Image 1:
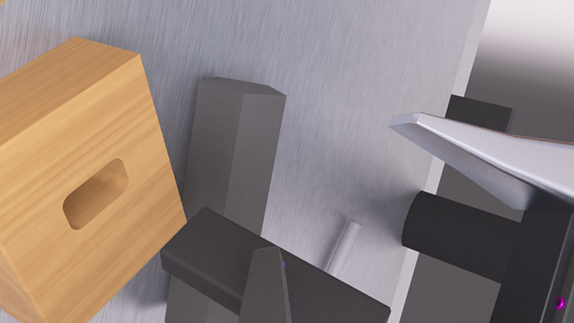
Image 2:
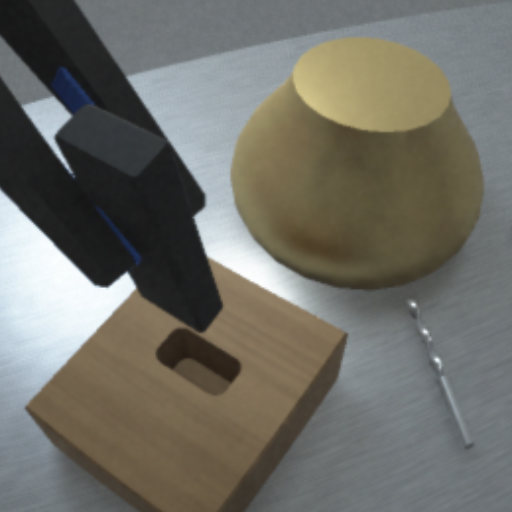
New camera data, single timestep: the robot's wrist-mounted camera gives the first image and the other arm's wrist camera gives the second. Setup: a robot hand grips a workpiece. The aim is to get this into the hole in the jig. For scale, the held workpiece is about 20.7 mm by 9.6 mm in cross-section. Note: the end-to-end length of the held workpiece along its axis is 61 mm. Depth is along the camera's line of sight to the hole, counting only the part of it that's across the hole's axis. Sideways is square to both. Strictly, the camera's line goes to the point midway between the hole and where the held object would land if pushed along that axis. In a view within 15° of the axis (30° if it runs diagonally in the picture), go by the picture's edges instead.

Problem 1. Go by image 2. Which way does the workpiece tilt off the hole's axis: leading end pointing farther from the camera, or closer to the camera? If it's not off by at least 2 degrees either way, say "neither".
Farther
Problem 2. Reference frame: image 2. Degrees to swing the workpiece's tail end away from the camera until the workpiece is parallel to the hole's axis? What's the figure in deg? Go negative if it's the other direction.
+7
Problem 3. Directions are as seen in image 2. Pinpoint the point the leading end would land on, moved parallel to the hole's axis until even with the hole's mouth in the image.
(193, 366)
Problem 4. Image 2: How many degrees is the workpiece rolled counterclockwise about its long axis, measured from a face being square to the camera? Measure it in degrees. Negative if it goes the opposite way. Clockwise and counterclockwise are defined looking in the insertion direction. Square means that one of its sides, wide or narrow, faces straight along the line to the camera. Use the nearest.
+30
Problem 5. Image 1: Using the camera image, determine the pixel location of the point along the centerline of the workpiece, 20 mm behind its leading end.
(239, 269)
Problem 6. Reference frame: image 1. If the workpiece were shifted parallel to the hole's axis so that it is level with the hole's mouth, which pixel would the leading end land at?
(99, 198)
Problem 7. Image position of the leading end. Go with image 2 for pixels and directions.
(181, 300)
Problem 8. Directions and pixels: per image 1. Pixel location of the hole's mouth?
(97, 193)
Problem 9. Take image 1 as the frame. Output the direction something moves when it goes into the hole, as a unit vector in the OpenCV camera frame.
[-0.84, -0.28, 0.46]
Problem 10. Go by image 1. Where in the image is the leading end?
(183, 236)
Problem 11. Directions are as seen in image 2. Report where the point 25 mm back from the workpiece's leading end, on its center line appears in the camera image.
(157, 249)
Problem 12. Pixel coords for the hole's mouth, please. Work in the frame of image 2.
(198, 360)
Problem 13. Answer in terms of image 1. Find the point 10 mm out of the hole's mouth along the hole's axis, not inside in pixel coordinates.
(120, 203)
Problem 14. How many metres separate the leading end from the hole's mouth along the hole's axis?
0.035 m
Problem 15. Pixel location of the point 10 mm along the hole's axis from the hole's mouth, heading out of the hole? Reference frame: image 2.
(195, 343)
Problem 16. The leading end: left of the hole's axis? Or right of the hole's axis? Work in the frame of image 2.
Left
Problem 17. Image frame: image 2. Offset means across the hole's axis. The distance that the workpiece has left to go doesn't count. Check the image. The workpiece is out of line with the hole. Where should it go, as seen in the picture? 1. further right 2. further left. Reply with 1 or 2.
1
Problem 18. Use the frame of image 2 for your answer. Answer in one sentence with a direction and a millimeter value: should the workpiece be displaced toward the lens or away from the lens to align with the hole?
It should be displaced 2 mm away from the lens.
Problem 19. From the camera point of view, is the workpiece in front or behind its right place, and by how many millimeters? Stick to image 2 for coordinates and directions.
In front, 2 mm
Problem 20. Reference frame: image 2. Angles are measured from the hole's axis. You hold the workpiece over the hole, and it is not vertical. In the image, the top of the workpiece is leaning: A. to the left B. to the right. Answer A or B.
A
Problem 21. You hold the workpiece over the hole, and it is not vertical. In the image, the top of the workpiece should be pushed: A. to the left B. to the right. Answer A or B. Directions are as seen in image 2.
B
